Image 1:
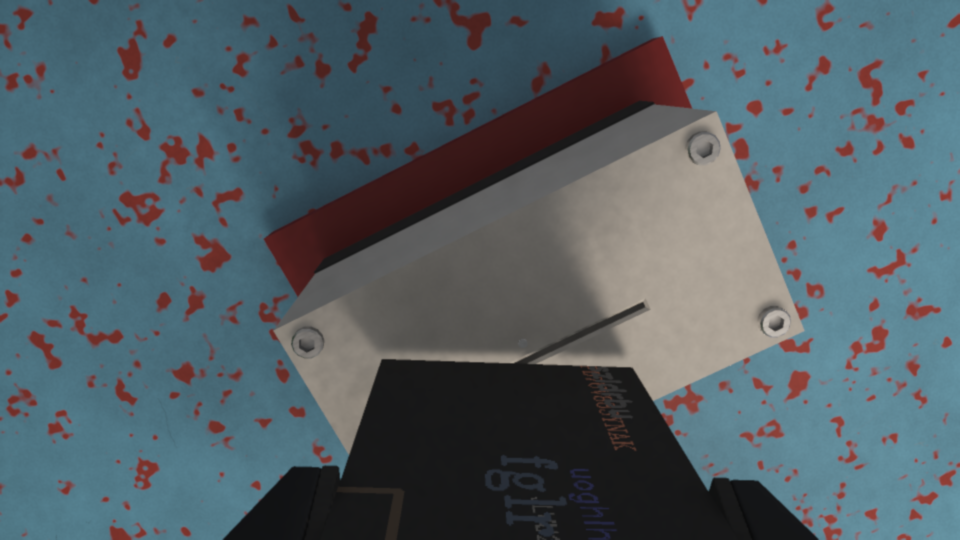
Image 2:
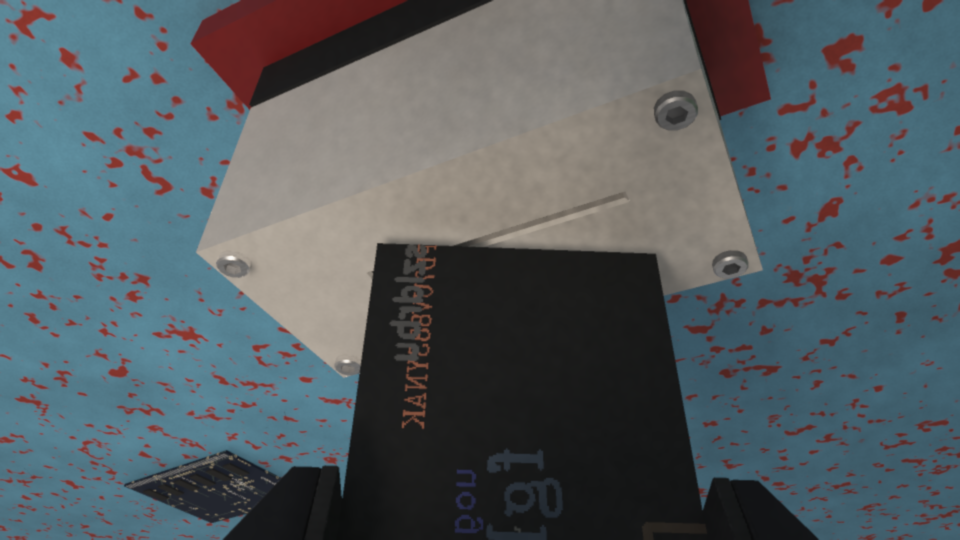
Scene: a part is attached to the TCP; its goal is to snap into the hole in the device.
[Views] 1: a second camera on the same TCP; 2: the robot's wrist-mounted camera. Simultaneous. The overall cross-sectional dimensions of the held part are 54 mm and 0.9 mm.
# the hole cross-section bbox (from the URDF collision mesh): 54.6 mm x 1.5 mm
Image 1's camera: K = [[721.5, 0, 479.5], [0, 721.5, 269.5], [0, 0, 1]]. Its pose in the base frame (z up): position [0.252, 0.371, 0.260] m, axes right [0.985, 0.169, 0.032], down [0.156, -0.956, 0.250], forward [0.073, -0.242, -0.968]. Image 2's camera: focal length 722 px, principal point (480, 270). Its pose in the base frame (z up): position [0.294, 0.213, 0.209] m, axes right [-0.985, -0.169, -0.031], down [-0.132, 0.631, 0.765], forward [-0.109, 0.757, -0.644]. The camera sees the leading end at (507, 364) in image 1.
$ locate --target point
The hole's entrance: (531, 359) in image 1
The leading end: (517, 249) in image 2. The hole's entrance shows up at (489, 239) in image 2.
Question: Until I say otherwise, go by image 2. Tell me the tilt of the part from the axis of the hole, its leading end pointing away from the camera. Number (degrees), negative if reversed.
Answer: -1
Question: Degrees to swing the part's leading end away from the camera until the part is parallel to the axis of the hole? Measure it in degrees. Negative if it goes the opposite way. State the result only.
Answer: 1
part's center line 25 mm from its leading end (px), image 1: (514, 413)
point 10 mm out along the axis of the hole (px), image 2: (488, 278)
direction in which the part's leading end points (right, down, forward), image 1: [-0.01, -0.23, 0.97]
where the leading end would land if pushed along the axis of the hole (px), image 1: (506, 360)
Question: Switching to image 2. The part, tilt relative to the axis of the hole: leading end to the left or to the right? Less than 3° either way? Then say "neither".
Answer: neither
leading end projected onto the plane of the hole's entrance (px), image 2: (517, 239)
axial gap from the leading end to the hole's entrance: 2.5 mm
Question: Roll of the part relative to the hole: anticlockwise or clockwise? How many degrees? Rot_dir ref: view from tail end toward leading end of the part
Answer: clockwise, 29°
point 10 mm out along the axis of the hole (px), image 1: (536, 377)
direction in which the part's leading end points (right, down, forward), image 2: [0.01, -0.78, 0.63]
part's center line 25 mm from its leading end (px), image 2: (519, 359)
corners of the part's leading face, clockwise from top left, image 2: (384, 242), (648, 252), (647, 255), (384, 245)
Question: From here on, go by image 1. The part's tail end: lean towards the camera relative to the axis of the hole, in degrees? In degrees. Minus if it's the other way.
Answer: 1
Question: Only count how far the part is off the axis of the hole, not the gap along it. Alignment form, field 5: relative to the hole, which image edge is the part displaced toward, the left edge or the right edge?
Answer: Left edge
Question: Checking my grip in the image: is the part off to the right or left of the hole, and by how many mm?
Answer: Left, 5.3 mm
